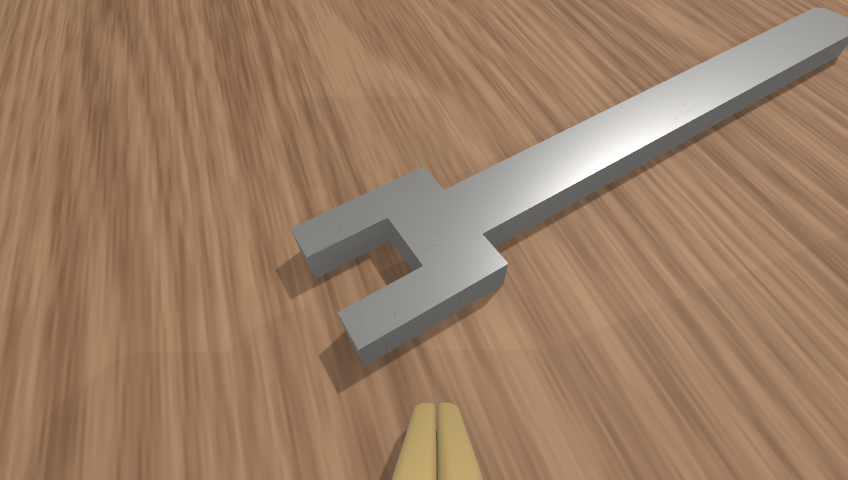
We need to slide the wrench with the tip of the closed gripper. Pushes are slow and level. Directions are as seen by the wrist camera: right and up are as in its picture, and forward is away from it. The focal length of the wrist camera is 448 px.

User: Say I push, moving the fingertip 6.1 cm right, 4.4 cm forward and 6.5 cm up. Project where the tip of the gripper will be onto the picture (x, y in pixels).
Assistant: (622, 158)

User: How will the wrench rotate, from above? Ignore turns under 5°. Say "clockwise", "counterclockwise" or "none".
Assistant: none
